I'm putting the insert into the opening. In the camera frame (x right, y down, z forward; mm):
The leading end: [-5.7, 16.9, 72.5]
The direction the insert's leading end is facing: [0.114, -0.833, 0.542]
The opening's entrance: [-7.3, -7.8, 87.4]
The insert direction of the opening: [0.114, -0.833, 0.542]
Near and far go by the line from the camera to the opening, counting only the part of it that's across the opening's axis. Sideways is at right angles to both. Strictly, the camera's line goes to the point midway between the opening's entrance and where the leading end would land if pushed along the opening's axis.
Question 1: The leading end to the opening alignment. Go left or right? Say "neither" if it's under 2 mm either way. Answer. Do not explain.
Left

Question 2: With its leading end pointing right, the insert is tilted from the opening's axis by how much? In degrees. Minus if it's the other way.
0

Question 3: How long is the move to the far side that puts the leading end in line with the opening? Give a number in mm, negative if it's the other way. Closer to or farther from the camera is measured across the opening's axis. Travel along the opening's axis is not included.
0
